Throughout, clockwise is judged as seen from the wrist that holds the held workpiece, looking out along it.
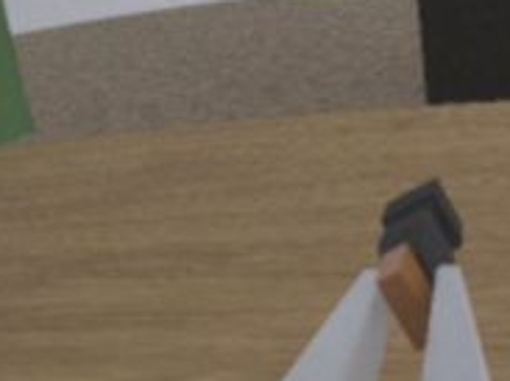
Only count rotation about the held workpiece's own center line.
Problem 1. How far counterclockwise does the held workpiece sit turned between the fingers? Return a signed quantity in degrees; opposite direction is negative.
+24
